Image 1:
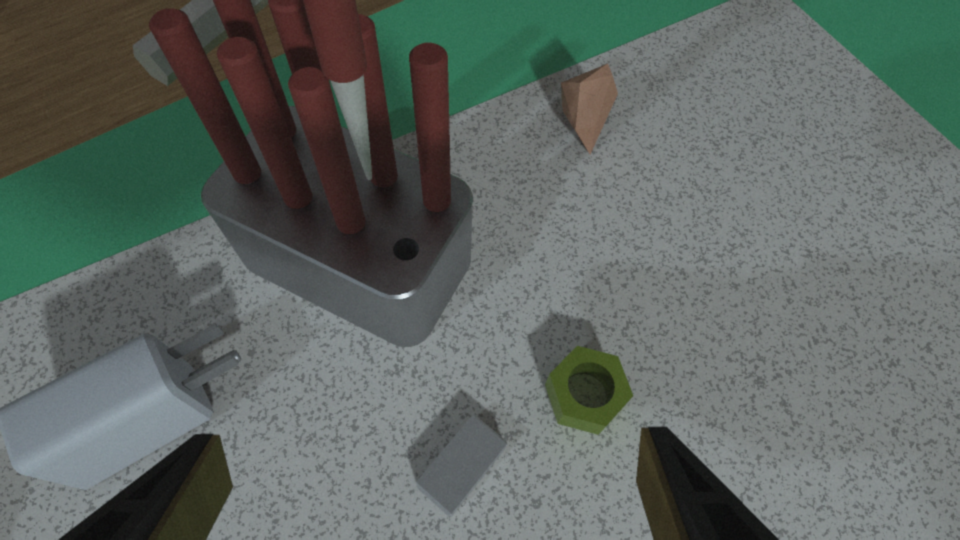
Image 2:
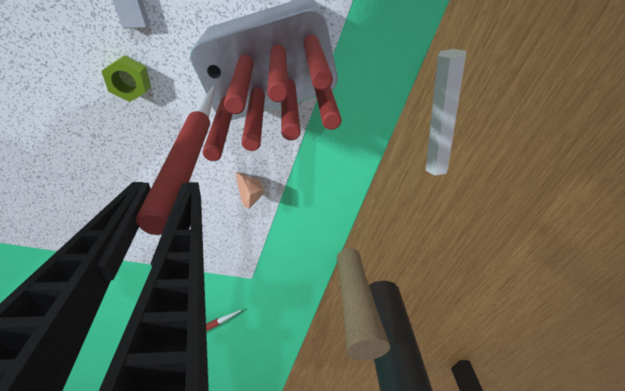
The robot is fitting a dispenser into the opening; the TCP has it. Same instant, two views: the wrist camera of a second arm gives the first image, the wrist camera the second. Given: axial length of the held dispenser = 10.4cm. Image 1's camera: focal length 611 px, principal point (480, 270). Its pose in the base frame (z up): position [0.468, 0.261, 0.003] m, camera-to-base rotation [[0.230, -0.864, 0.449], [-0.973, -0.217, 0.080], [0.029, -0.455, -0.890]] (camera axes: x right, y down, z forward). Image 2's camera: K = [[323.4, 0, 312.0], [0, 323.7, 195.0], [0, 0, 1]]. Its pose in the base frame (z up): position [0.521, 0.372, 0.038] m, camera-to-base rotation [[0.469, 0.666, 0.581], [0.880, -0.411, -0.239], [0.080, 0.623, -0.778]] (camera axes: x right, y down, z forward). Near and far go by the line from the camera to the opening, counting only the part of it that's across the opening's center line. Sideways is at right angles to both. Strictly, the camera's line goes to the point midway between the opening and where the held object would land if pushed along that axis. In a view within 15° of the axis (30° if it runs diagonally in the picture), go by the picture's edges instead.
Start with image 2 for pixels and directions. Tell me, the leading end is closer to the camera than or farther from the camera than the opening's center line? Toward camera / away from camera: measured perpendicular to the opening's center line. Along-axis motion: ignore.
Closer
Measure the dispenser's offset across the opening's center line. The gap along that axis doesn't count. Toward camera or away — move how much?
6 mm away from the camera.
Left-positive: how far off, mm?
-3 mm
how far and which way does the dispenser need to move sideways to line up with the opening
3 mm left
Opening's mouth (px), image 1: (406, 249)
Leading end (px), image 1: (369, 177)
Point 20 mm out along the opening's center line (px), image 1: (400, 216)
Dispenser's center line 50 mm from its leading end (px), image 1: (335, 28)
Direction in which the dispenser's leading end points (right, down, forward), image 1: [-0.03, 0.46, 0.89]
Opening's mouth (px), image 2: (214, 71)
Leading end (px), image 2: (213, 87)
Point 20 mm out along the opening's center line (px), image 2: (208, 83)
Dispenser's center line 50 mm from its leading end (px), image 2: (194, 132)
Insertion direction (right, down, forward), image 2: [-0.08, -0.62, 0.78]
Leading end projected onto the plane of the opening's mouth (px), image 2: (223, 65)
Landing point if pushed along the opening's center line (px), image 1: (384, 245)
